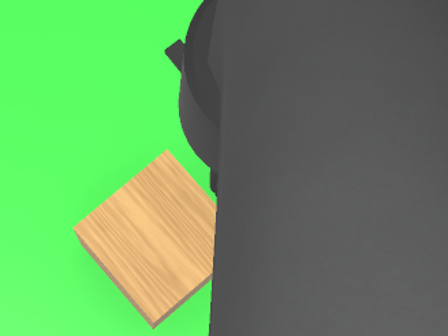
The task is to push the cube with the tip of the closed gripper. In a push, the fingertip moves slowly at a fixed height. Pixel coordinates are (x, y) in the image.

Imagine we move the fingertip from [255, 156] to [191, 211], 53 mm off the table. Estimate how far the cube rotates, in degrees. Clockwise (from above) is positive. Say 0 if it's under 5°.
0
